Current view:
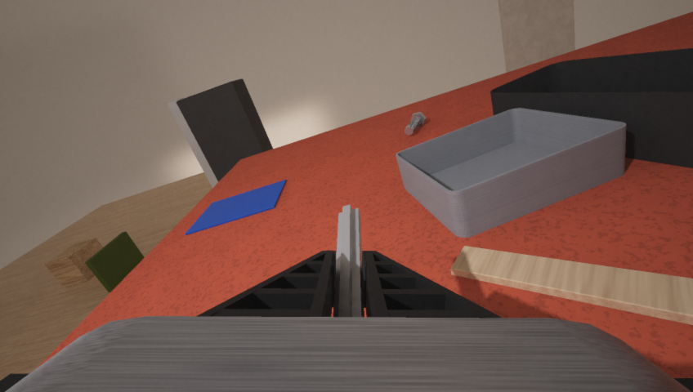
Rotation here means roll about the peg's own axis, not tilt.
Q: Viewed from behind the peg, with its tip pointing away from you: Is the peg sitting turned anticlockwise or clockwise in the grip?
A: anticlockwise

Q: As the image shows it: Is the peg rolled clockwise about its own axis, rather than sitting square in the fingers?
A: no
